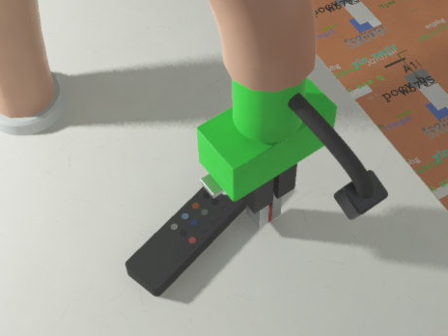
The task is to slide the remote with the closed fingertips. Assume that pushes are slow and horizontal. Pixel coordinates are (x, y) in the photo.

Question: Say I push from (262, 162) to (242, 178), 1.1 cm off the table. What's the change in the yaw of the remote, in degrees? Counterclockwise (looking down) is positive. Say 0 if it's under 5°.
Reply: 0
